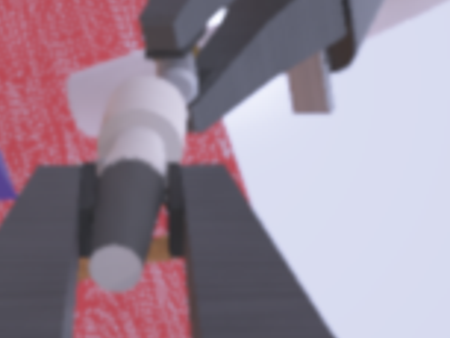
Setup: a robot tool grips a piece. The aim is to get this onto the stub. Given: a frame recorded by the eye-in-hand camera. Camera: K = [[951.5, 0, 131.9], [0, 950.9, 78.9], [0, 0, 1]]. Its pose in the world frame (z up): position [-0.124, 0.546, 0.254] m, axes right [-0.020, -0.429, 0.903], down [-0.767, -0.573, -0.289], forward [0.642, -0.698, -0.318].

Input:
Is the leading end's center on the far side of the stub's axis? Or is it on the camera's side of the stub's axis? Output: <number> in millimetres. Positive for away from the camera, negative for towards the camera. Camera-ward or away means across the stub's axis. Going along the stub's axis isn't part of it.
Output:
0.0
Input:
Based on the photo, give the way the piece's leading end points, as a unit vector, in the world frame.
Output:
[0.87, -0.48, -0.11]
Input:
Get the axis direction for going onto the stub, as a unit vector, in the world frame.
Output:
[0.87, -0.45, -0.18]
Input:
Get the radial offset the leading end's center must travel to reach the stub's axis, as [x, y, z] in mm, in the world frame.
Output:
[0.0, -2.4, 6.0]
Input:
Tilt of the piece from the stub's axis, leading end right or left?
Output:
Right
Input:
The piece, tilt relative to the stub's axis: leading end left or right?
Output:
Right
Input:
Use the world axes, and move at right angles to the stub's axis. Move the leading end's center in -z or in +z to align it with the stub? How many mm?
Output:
6.0 mm +z
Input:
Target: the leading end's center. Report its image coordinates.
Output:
x=146, y=112
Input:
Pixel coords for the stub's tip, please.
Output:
x=177, y=89
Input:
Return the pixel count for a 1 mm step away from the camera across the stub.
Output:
4.5
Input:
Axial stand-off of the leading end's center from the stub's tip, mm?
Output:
11.1 mm
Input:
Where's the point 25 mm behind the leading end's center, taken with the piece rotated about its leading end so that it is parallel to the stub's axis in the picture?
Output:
x=147, y=169
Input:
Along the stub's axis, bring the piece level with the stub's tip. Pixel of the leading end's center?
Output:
x=146, y=91
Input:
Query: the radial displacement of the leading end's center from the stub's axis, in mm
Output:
6.4
